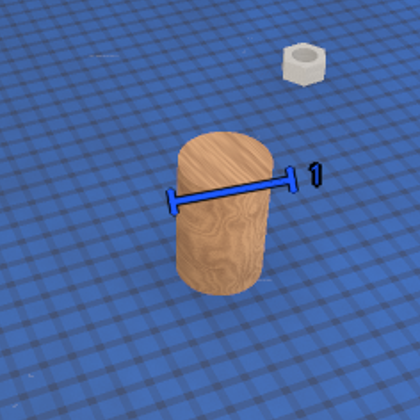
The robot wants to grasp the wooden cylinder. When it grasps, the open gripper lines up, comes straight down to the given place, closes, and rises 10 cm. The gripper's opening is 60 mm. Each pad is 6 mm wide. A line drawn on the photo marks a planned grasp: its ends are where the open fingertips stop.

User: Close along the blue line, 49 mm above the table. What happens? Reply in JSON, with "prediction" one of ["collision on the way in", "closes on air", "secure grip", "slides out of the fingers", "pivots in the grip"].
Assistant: {"prediction": "secure grip"}
